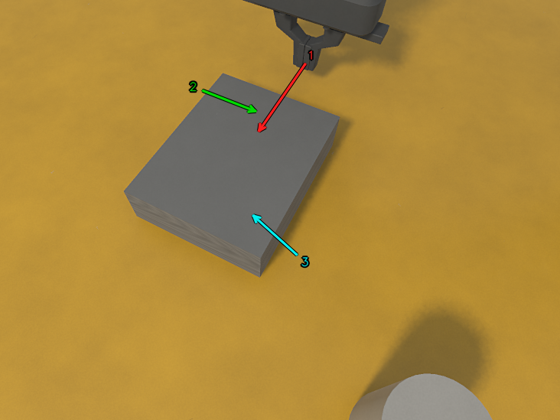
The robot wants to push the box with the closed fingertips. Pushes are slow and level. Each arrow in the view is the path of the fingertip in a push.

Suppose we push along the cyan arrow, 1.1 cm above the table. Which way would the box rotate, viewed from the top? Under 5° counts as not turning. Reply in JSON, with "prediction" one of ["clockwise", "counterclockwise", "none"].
{"prediction": "clockwise"}
